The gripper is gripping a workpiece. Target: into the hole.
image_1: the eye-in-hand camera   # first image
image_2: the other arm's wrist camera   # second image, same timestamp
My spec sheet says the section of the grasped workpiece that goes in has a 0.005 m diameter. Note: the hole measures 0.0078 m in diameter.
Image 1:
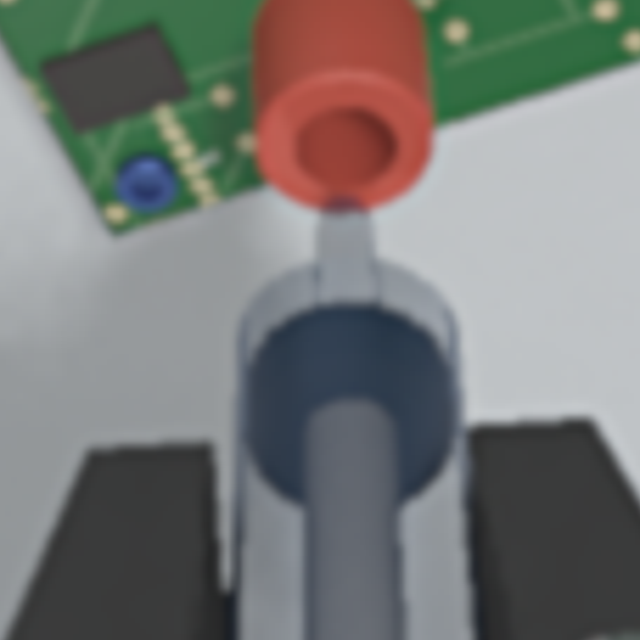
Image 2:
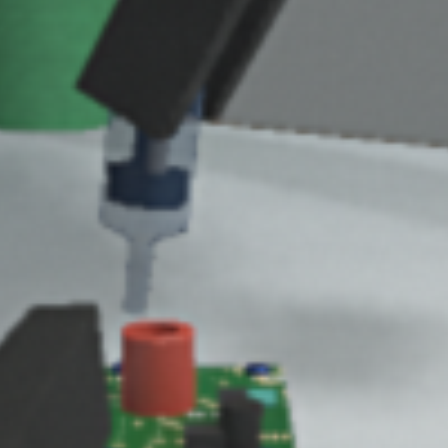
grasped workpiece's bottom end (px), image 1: (345, 217)
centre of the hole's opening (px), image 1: (345, 148)
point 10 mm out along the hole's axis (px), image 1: (351, 232)
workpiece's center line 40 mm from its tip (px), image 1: (354, 569)
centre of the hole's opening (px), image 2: (158, 328)
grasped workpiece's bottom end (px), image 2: (134, 312)
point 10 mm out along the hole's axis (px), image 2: (158, 274)
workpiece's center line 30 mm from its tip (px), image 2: (151, 148)
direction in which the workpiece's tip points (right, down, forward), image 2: [-0.14, 0.97, 0.22]
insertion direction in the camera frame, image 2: [-0.05, 0.97, 0.23]
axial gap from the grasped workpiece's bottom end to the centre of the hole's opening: 2.5 mm
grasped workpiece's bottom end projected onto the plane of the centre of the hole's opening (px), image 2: (134, 325)
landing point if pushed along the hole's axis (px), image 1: (343, 196)
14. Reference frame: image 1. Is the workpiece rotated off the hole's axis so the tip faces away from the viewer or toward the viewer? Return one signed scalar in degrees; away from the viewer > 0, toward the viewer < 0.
+5
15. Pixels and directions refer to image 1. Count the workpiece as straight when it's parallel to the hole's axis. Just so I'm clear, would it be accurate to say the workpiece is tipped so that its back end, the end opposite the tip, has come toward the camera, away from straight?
Yes
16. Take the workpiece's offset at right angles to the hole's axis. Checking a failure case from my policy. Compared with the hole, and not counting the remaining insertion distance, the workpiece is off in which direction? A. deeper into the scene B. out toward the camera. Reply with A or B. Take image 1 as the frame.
A
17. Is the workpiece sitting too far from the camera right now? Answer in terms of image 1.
Yes
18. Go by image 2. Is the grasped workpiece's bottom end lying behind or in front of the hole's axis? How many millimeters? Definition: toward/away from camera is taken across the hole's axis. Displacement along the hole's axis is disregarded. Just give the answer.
behind, 2.0 mm
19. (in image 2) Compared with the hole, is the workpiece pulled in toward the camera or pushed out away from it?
Pushed out
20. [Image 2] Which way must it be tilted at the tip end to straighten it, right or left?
right
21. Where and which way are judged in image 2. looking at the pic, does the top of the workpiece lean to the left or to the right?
right
